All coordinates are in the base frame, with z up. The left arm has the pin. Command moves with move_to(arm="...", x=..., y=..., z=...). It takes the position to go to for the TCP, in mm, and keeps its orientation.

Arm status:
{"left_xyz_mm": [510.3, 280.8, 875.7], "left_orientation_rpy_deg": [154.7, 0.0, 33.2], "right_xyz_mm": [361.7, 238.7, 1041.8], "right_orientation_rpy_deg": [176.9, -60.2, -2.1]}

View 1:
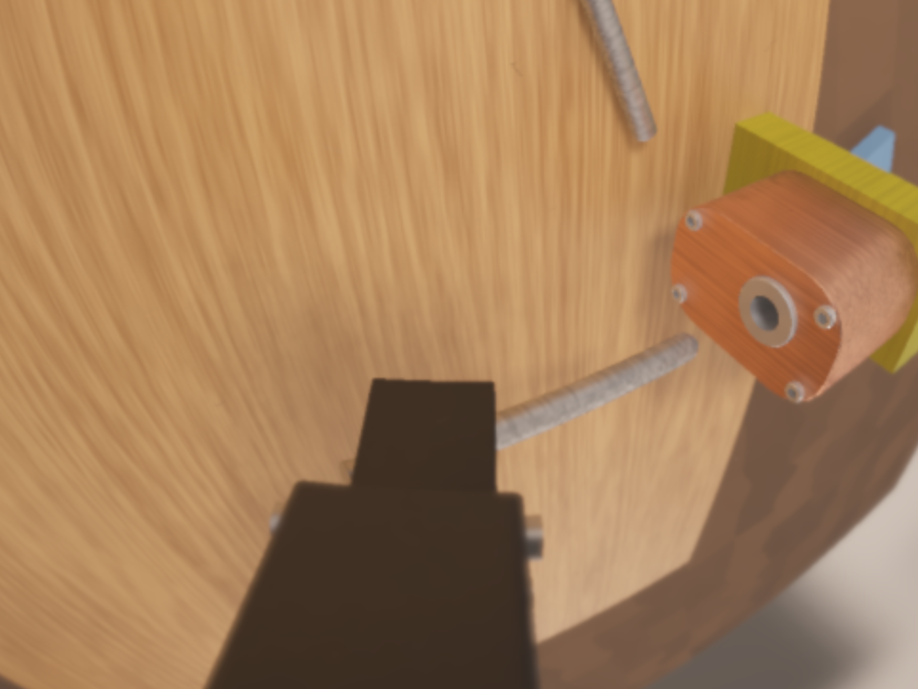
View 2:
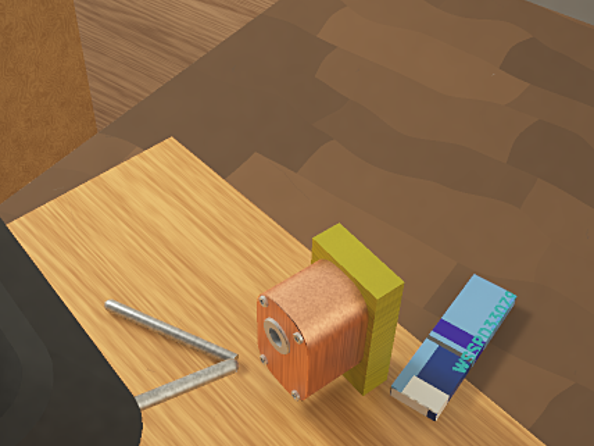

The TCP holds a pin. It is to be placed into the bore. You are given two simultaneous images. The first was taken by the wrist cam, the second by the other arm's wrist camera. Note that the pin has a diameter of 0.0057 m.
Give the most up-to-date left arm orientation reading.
[154.7, 0.0, 33.2]
